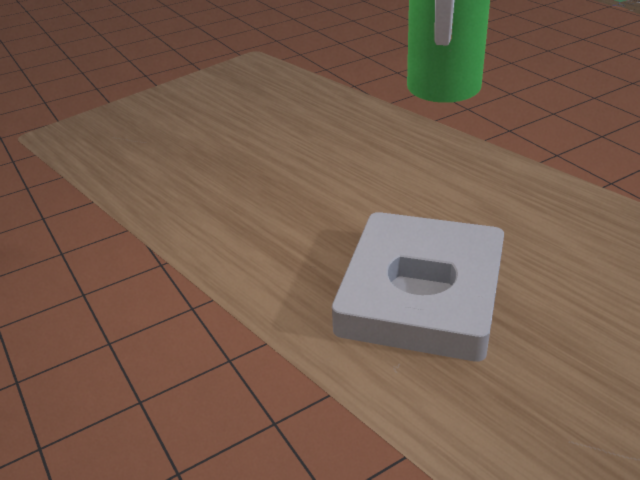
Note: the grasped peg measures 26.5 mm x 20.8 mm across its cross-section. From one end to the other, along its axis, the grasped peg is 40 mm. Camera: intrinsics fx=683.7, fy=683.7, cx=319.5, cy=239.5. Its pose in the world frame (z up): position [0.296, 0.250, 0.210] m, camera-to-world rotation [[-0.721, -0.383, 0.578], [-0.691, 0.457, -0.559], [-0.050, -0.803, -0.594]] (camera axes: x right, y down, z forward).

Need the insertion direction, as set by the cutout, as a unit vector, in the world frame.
[0.00, 0.00, -1.00]
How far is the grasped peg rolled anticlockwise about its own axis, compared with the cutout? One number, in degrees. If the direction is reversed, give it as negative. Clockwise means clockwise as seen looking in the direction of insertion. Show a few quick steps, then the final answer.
Across its tip, its midline runs from [407, 82] to [481, 86]
Matched to the cutout, that would run from [407, 81] to [481, 87]
So it's rolled about 2° anticlockwise
Answer: +2
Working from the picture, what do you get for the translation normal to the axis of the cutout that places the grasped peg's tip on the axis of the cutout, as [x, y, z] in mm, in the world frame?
[5.9, -0.4, 0.0]
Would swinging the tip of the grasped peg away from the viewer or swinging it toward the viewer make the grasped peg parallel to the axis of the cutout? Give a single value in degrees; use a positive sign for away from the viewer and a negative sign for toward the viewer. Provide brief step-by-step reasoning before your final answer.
Tip at [444, 84]
10 mm back along its center line: [445, 58]
If it were straight, that would be at [445, 58]
The difference has a component of 0.7 px toward the viewer
At about 1.09 px/mm, that's 0.7 / 1.09 = 0.6 mm
Its top leans asin(0.6 / 10) = 3° that way, so its tip points away from the viewer
Answer: -3
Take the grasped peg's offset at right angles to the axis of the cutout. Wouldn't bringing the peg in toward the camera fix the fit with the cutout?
No
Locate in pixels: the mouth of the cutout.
[421, 271]
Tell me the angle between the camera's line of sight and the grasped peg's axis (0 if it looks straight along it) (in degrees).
62°
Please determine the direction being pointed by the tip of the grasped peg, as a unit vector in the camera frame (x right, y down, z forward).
[0.06, 0.76, 0.64]
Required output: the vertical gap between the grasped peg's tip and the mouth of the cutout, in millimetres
90.8 mm
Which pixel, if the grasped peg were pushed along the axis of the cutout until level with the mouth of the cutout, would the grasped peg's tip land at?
[432, 277]
